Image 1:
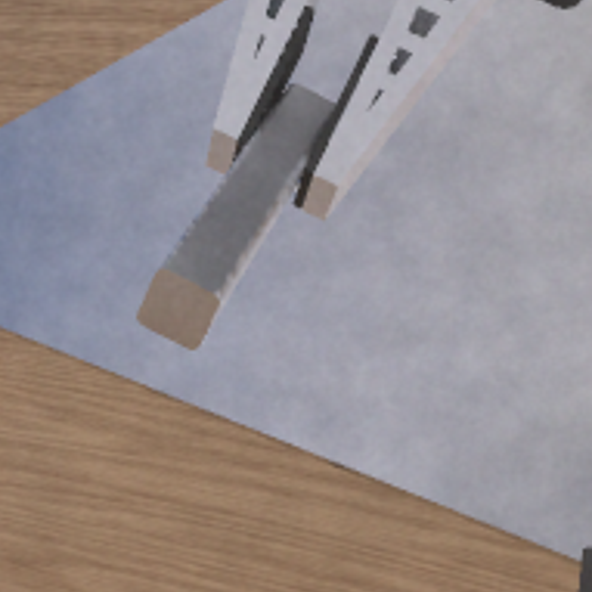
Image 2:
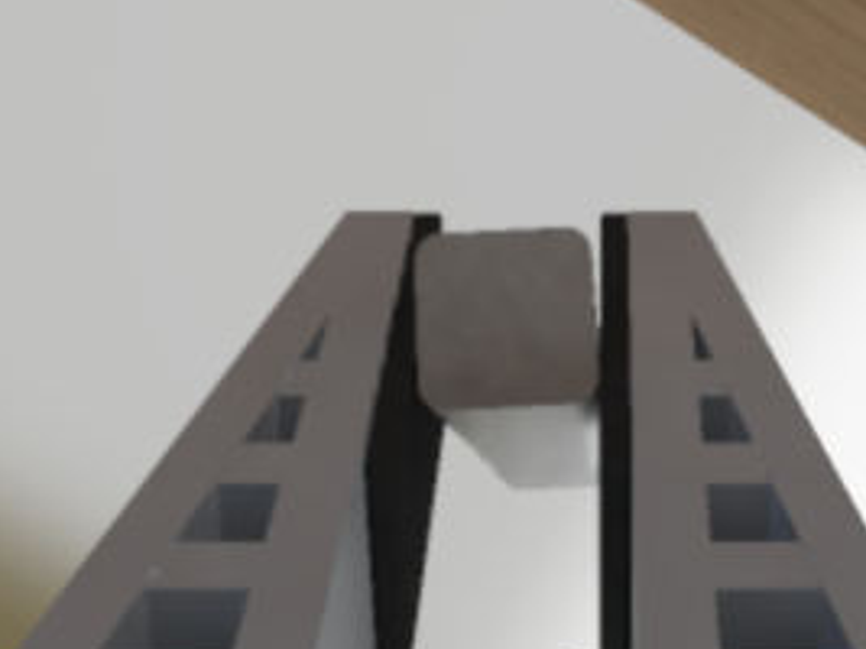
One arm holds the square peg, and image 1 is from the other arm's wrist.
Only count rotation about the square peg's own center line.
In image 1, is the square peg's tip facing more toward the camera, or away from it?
Toward
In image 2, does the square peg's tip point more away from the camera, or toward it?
Away
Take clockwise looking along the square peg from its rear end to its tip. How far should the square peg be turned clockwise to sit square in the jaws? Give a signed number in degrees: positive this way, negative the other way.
+3
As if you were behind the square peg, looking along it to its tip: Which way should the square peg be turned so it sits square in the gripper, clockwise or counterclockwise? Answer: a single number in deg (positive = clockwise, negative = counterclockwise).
+3
